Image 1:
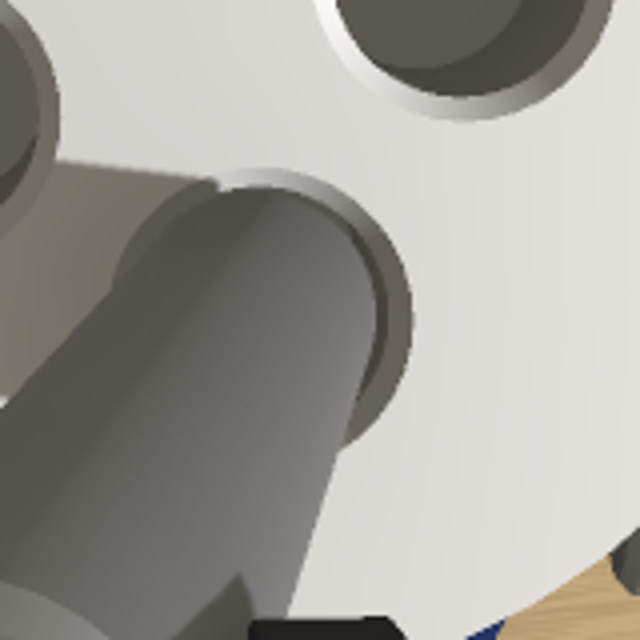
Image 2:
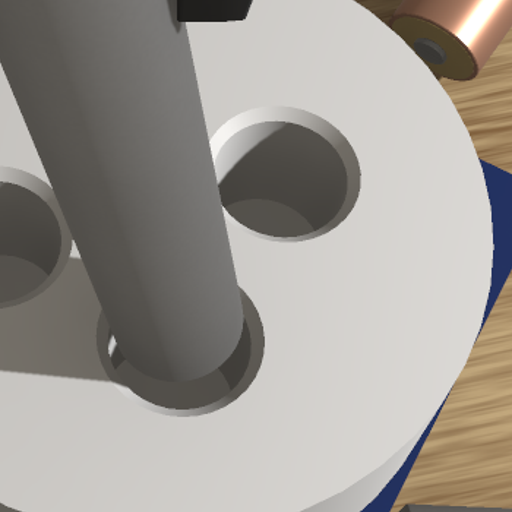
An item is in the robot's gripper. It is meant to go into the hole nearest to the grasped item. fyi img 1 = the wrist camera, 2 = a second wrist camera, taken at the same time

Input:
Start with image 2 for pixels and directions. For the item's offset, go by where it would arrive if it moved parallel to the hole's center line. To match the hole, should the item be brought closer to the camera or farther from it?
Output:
Closer
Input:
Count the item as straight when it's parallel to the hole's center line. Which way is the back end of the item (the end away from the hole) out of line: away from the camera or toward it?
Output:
Toward it
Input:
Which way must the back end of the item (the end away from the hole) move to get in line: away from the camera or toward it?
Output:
Away from the camera
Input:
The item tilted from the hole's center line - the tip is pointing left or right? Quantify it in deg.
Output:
right, 11°
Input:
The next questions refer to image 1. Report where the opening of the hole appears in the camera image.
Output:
(260, 320)
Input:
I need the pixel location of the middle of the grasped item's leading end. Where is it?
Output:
(257, 307)
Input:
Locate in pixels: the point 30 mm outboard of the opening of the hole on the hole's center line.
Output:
(286, 399)
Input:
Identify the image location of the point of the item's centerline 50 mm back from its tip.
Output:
(168, 460)
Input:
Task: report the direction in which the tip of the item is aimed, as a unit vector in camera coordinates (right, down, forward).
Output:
[0.18, -0.02, 0.98]
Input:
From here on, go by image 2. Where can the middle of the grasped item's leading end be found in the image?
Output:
(178, 324)
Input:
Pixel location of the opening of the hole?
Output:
(180, 337)
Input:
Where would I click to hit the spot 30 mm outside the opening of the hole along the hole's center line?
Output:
(194, 255)
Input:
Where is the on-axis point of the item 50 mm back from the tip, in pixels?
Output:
(134, 177)
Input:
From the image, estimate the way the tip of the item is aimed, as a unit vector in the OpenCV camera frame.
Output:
[0.19, 0.46, 0.87]
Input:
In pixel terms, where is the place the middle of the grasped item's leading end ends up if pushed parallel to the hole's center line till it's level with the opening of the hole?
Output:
(178, 328)
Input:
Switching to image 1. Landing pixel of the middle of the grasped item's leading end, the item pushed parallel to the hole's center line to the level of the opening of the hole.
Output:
(256, 303)
